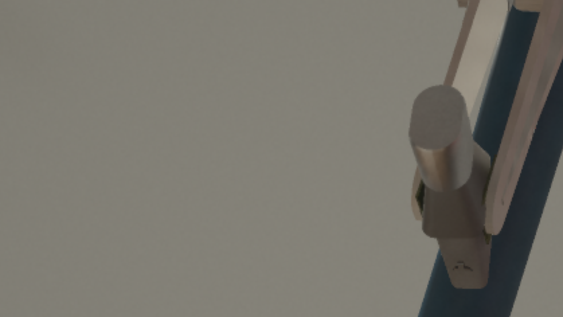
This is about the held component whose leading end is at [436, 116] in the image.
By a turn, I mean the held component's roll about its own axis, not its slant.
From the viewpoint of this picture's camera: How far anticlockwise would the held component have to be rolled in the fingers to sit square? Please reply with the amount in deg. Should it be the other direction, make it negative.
-11
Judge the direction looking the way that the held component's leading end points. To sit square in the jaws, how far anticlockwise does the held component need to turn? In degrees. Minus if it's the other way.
11
